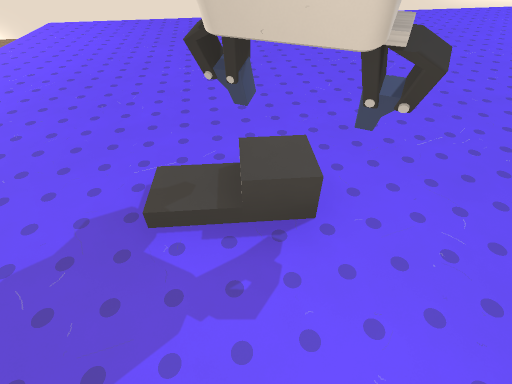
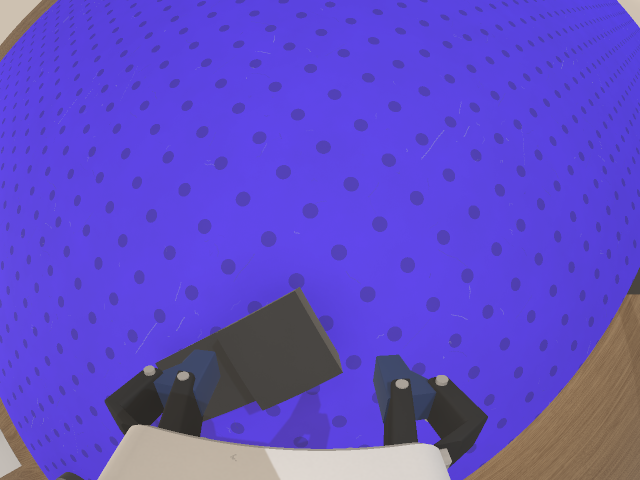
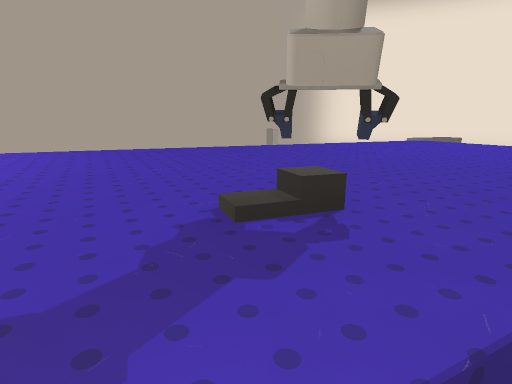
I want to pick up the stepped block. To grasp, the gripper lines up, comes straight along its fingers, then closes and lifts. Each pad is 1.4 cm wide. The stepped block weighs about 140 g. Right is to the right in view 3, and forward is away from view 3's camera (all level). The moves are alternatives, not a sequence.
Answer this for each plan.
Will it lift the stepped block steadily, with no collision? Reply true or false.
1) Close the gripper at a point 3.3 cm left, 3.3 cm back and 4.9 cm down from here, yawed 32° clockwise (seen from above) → false
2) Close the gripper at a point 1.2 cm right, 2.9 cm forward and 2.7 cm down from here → false
